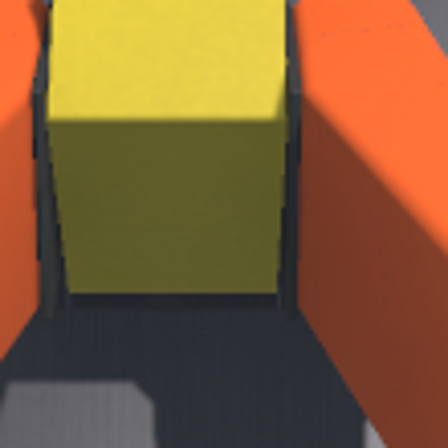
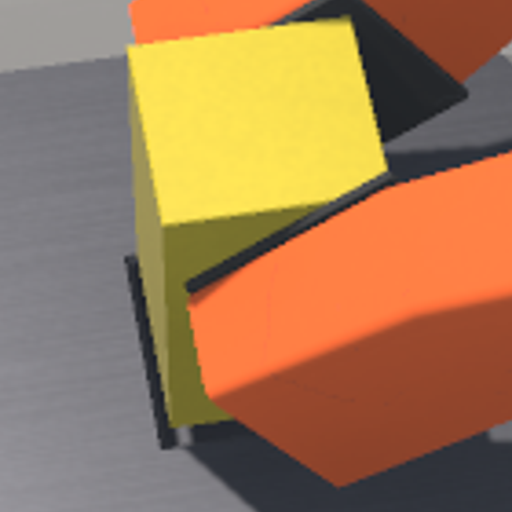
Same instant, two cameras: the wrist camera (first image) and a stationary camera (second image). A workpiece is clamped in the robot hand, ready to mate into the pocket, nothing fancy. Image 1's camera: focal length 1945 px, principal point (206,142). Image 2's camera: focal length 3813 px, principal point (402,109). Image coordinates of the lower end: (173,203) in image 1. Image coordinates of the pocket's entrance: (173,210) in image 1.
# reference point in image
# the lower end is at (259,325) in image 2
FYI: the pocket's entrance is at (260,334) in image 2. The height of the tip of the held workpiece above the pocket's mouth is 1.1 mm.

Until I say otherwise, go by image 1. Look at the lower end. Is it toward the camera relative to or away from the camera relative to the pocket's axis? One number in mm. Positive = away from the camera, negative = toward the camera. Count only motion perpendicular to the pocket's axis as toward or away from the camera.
0.0
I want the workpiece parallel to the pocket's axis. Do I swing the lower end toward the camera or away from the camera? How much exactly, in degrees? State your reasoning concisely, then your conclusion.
If it were straight, the workpiece would be seen about 30° from end-on
It's seen about 30° from end-on
Its rear end leans 30 - 30 = 0°
Answer: 0°
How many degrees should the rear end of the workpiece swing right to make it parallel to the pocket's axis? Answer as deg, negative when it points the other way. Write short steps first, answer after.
Lower end at (173,203)
20 mm back along its center line: (169,56)
If it were straight, that would be at (169,56)
The difference has a component of 0.1 px left
At about 14.66 px/mm, that's 0.1 / 14.66 = 0.0 mm
Its rear end leans asin(0.0 / 20) = 0° that way
Answer: 0
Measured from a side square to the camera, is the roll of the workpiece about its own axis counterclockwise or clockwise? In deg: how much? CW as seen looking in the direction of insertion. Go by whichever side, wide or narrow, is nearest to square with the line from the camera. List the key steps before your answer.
Across its lower end, its midline runs from (72,203) to (274,203)
Square to the camera, that would run from (72,206) to (274,200)
So it's rolled about 2° clockwise
Answer: Clockwise, 2°
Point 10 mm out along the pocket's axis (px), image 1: (171,142)
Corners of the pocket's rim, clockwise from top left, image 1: (71,121), (276,121), (280,304), (63,304)
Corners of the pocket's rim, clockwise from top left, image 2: (131,260), (349,229), (392,409), (166,443)
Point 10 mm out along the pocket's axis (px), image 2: (259,252)
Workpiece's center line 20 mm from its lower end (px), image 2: (258,156)
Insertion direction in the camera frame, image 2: [-0.03, 0.62, 0.78]
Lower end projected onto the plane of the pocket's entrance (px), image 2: (259,333)
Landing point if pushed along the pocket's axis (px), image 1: (173,210)
